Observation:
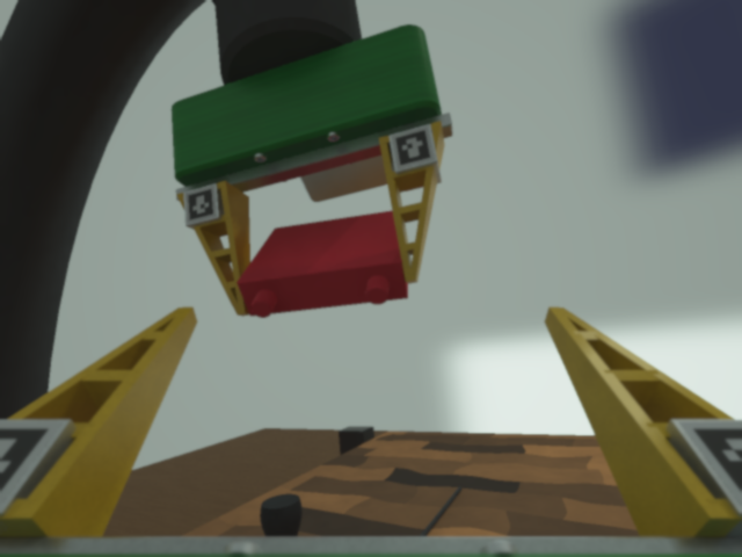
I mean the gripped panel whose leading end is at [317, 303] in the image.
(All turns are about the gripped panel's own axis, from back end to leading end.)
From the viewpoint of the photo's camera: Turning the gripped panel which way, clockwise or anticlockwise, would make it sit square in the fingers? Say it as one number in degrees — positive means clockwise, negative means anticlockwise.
-5
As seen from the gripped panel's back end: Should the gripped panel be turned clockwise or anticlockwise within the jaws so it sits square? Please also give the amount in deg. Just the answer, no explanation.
Clockwise, 5°
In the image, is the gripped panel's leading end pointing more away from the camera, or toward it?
Toward
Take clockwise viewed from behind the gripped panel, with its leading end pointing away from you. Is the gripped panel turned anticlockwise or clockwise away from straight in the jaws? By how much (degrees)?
Anticlockwise, 5°
